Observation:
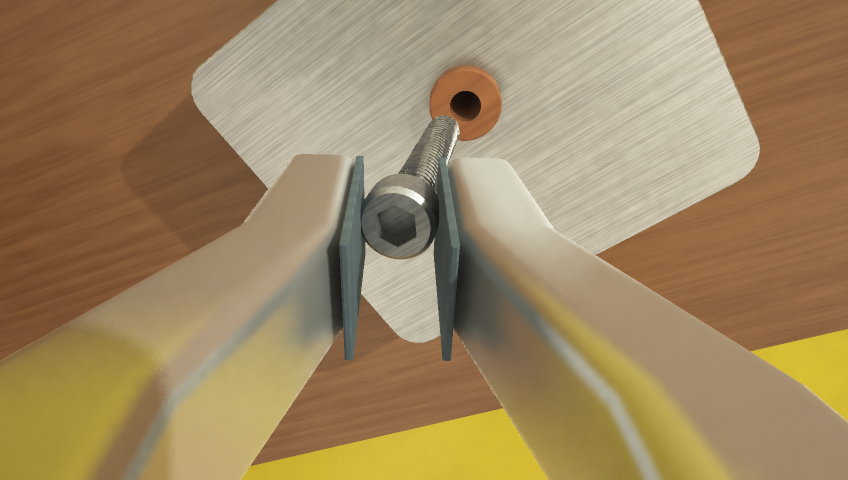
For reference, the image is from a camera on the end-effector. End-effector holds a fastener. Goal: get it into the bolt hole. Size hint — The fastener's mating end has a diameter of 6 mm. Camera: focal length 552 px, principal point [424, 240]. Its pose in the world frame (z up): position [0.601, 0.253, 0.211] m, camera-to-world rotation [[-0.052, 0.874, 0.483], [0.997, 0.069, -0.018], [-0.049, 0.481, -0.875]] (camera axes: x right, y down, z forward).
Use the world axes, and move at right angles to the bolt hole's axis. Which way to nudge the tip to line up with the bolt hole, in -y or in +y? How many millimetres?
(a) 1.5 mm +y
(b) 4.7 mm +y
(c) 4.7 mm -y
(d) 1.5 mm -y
b

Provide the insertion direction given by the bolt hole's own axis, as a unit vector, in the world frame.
[0.00, 0.00, -1.00]

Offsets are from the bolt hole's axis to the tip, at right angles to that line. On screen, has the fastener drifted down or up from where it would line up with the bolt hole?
Up

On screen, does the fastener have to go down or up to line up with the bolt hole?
Down

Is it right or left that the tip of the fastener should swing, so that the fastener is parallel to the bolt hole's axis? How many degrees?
left, 7 degrees

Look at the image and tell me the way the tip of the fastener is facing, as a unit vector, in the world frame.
[0.04, 0.12, -0.99]

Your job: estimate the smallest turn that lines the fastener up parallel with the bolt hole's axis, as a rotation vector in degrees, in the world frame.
[-7, 2, 0]

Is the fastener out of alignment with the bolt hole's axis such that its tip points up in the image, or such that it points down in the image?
down

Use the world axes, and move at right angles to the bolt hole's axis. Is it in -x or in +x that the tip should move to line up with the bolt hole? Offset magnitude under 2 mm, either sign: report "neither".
+x
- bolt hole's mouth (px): [465, 106]
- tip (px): [444, 130]
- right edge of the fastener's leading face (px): [459, 131]
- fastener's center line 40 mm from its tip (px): [399, 218]
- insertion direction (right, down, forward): [0.05, -0.48, 0.88]
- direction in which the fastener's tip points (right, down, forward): [0.16, -0.43, 0.89]

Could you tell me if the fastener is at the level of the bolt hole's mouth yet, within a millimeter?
no
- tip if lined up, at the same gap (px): [468, 150]
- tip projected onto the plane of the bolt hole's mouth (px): [446, 90]
